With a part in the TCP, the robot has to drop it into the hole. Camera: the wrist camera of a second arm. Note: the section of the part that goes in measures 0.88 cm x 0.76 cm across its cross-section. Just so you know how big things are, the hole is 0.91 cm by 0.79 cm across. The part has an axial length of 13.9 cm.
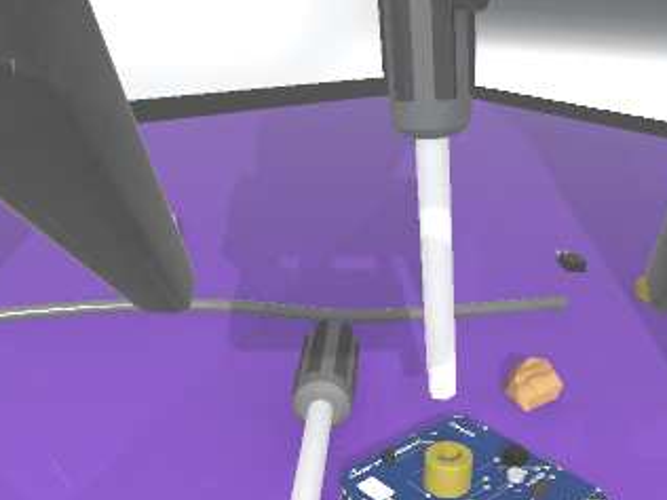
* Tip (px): (442, 394)
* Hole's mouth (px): (449, 454)
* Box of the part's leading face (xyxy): [431, 388, 453, 399]
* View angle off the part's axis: 59°
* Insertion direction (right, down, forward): [-0.05, 0.88, 0.47]
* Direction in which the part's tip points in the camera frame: [0.05, 0.88, 0.47]
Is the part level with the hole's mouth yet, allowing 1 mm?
No
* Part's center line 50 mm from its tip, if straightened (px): (452, 241)
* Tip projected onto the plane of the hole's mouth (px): (438, 447)
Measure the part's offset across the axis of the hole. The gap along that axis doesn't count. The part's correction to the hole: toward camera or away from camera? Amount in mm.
Toward camera, 3 mm.
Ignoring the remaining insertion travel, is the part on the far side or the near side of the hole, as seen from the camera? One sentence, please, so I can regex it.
It is on the far side.
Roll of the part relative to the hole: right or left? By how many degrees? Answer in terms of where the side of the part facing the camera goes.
Can't tell exactly from this view: probably between 19° left and 13° right. I'd look again from closer, or from another side.
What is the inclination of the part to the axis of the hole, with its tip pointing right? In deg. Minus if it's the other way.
+5
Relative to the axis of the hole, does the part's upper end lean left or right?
Left
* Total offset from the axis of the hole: 5 mm
